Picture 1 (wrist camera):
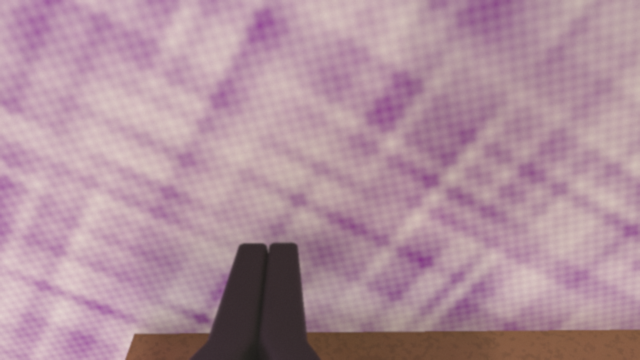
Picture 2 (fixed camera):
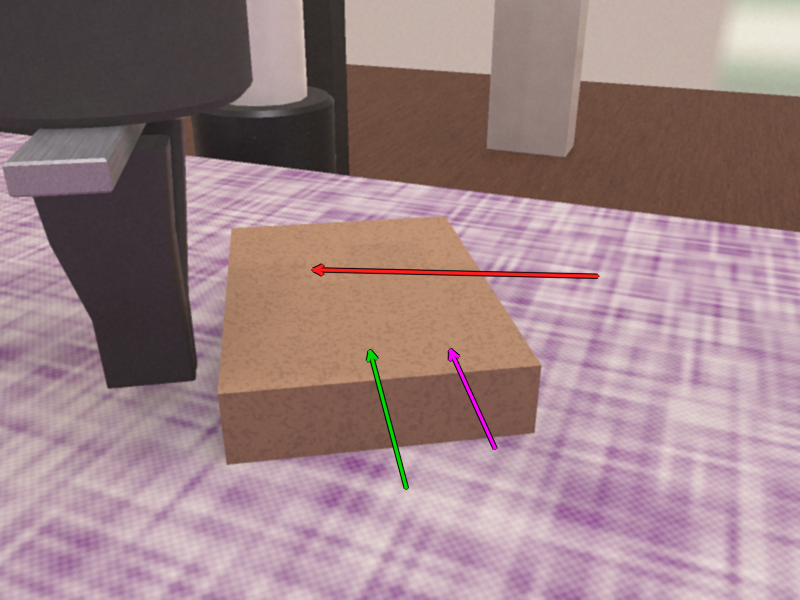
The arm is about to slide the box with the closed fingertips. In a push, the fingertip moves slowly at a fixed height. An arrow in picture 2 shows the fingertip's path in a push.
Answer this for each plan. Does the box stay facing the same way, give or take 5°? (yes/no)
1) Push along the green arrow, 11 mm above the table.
yes
